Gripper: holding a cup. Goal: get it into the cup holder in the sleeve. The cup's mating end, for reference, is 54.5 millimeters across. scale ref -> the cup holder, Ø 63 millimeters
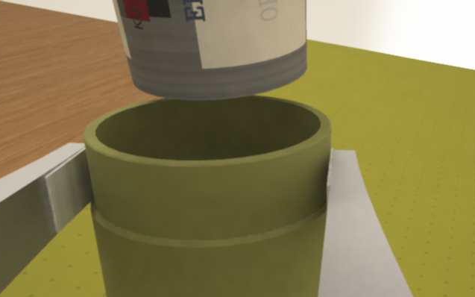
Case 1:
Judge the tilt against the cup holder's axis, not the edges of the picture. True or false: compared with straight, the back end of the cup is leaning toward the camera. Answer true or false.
true
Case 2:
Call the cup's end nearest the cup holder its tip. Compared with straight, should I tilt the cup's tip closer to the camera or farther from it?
Closer to the camera.
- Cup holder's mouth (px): (211, 122)
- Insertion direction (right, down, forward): [-0.01, 0.90, 0.44]
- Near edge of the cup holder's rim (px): (212, 160)
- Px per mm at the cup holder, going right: 3.5
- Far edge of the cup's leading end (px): (218, 47)
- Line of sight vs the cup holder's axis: 74 degrees
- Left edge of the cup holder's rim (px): (96, 127)
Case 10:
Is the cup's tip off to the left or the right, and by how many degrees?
The right, 3°
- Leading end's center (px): (221, 70)
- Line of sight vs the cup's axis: 73 degrees
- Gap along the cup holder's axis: 10.2 mm
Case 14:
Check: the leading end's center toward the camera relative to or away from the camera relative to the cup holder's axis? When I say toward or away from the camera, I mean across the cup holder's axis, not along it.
Away
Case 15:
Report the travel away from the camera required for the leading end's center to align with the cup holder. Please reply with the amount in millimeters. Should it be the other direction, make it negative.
-23.1
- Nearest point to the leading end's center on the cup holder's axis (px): (208, 87)
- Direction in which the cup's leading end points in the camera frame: [0.03, 0.85, 0.53]
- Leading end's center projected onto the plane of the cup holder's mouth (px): (223, 102)
